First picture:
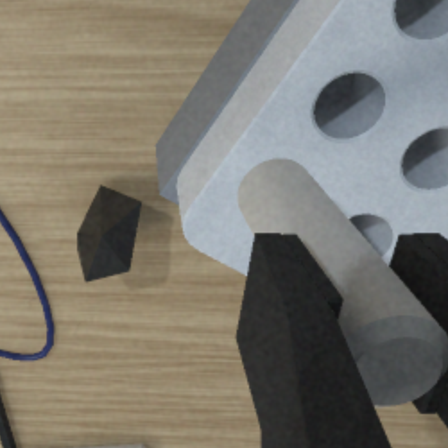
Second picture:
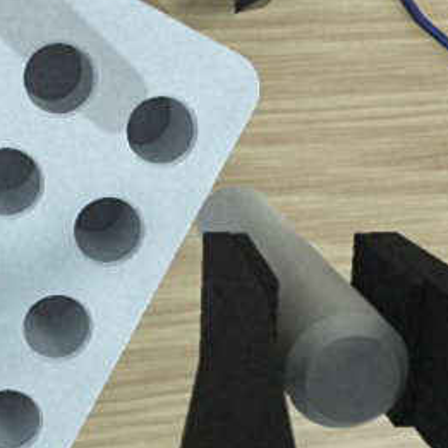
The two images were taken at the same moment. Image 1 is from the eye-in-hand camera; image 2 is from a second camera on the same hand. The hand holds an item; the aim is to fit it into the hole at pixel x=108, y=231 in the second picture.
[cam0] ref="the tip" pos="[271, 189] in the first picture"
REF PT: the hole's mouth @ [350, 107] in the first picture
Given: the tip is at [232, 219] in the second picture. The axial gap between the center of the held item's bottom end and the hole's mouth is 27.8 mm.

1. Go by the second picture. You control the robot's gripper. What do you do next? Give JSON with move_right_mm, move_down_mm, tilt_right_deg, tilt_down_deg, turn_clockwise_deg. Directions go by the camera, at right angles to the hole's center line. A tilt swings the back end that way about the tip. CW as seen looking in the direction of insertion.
{"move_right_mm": -21.5, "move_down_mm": 10.1, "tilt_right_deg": 4, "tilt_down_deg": -2, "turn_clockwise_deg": 0}
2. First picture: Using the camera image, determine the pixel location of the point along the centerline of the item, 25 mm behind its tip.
[307, 242]
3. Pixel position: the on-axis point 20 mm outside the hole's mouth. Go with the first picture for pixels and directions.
[376, 135]
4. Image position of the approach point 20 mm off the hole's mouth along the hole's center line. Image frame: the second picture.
[121, 258]
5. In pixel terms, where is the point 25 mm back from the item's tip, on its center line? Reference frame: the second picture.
[266, 265]
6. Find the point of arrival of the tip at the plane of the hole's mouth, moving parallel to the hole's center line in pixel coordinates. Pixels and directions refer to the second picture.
[197, 187]
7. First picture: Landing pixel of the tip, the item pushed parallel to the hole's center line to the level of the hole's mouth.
[251, 144]
